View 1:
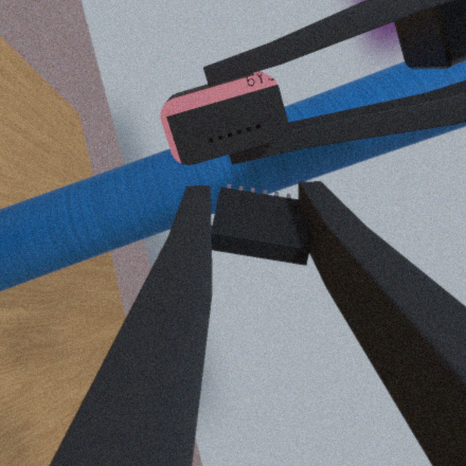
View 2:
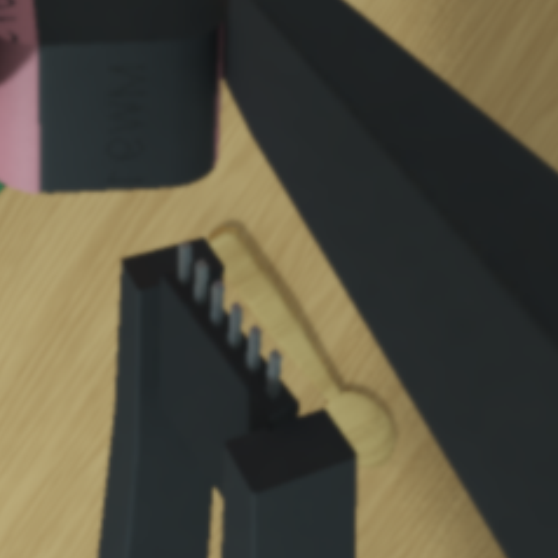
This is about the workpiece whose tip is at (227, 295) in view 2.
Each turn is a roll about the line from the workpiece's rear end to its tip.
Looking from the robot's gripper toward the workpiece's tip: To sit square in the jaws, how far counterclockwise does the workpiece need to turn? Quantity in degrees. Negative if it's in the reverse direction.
9
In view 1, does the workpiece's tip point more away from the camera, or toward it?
Away
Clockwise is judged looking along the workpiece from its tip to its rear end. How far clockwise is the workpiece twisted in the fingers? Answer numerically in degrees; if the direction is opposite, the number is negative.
-9
